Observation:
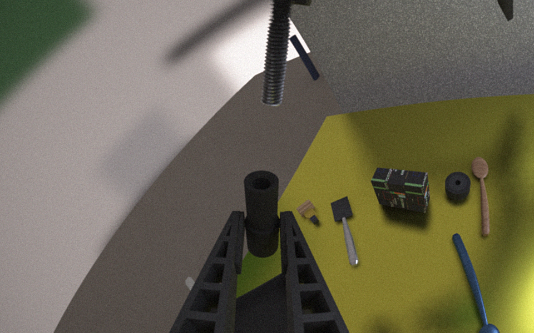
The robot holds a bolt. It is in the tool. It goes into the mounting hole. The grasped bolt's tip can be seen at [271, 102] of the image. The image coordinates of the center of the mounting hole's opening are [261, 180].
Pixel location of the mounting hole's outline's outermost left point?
[251, 180]
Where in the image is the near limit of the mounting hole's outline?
[261, 186]
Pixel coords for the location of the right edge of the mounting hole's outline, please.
[270, 180]
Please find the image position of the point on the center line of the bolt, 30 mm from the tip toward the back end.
[280, 21]
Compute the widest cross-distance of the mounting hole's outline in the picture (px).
19 px
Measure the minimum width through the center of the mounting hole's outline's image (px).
12 px
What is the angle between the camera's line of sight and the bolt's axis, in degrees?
66 deg
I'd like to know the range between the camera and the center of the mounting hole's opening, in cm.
11.2 cm
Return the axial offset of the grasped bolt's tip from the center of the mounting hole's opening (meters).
0.0415 m
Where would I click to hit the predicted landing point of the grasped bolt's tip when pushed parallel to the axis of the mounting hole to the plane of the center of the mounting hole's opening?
[270, 188]
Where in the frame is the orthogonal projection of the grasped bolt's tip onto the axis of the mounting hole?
[259, 97]
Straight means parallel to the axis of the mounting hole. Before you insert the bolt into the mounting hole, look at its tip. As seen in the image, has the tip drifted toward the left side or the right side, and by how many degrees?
The left side, 5 degrees
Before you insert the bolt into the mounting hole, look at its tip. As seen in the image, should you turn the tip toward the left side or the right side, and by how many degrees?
The right side, 5 degrees
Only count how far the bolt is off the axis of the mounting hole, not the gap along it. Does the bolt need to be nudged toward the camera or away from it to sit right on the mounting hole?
Away from it
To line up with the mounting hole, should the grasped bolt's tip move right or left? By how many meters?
Left, 0.0042 m
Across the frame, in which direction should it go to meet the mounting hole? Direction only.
left
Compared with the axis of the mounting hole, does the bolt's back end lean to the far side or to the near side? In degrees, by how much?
Near side, 5 deg
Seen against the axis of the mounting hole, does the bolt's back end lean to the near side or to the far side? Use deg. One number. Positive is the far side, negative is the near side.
-5
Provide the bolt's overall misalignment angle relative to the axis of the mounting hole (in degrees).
7 deg
